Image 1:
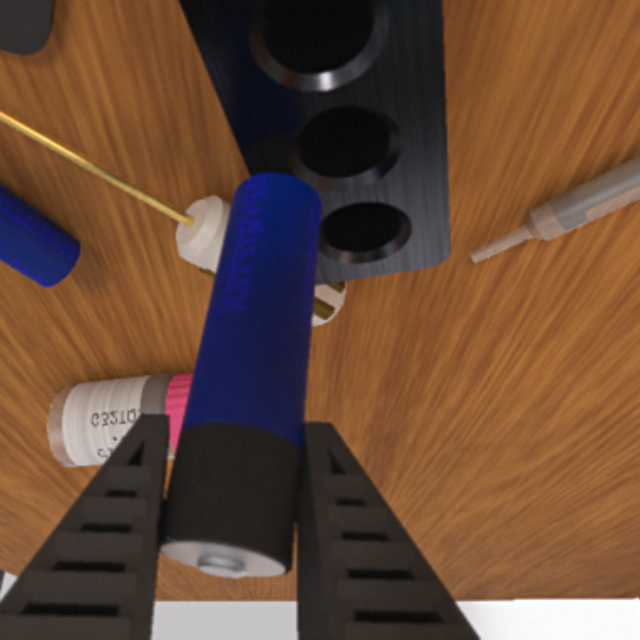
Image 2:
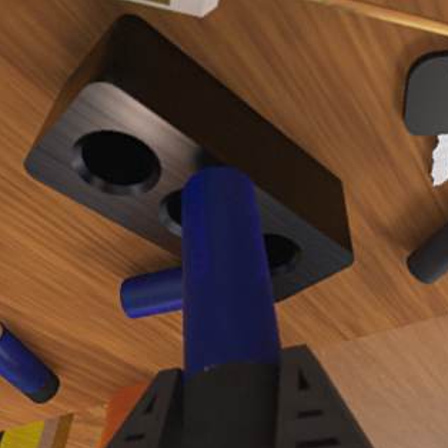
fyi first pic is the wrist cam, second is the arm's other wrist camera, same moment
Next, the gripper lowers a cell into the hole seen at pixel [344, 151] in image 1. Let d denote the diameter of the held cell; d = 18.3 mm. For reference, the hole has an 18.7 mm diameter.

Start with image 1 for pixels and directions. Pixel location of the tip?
[276, 204]
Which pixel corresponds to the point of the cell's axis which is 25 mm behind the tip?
[261, 306]
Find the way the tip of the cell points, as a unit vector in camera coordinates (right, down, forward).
[0.14, -0.75, 0.64]
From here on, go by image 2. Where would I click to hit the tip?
[218, 193]
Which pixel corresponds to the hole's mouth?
[198, 215]
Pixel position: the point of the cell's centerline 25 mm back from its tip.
[225, 273]
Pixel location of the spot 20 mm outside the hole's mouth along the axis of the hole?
[191, 274]
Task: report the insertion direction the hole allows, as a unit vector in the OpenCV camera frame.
[0.02, -0.73, 0.68]
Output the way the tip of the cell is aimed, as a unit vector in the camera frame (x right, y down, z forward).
[-0.11, -0.69, 0.71]
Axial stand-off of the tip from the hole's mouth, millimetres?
5.6 mm
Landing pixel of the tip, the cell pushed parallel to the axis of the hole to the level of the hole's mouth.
[220, 178]
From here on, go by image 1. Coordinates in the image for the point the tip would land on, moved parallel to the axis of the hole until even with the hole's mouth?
[276, 184]
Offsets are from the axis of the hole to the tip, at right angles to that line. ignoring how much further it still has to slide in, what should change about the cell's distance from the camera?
make it closer
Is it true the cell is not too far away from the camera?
No
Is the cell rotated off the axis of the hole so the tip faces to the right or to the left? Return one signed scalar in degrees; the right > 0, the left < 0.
8
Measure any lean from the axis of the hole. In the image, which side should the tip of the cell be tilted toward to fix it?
Left
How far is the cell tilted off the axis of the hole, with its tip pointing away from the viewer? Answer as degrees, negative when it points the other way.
2
